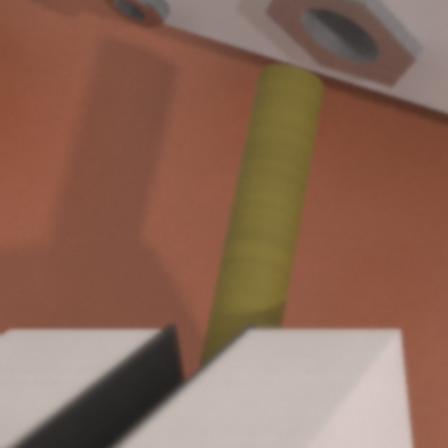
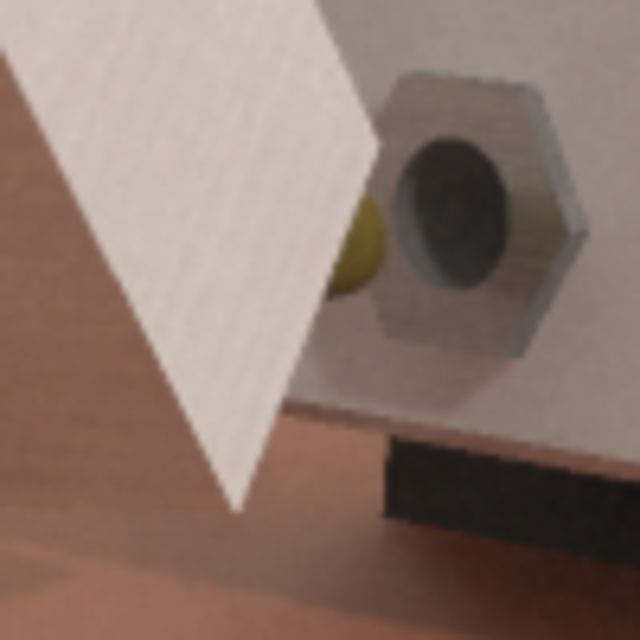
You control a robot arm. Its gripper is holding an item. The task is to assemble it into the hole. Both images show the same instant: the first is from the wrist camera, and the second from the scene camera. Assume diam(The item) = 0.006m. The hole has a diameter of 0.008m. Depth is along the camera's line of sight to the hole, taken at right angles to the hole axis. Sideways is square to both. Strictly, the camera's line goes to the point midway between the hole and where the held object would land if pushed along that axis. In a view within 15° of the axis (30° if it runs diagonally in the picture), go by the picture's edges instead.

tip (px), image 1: [291, 82]
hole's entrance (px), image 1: [340, 36]
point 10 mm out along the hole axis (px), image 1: [294, 117]
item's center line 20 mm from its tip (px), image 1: [255, 269]
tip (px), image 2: [333, 238]
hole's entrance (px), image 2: [451, 214]
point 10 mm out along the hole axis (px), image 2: [319, 224]
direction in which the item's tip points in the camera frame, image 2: [0.35, 0.00, 0.93]
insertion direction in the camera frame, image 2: [0.61, 0.02, 0.79]
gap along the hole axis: 6 mm
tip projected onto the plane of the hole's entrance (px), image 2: [411, 231]
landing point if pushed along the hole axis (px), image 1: [318, 35]
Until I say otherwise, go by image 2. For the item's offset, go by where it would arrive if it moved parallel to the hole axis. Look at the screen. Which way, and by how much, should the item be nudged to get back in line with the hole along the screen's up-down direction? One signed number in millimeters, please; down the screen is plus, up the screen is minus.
-1 mm
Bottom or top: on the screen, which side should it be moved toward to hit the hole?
top
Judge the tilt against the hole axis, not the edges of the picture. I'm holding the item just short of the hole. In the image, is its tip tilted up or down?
Up
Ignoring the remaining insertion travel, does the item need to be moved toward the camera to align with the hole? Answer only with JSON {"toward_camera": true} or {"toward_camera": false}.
{"toward_camera": true}
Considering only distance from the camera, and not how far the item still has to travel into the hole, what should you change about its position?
Move it closer to the camera
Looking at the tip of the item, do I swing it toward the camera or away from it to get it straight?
Toward
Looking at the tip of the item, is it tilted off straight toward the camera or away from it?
Away
